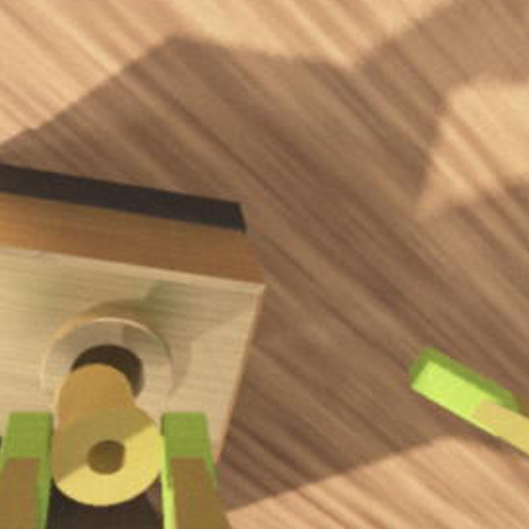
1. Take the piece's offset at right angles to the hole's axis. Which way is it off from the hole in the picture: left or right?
Left

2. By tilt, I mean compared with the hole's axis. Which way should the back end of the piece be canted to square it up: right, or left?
It should be canted left.

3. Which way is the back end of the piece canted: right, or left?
It's canted right.

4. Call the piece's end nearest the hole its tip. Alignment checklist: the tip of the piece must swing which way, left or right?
right

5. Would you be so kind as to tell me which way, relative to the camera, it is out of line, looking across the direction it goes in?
Toward the camera

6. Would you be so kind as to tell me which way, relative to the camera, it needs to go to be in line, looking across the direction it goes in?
Away from the camera
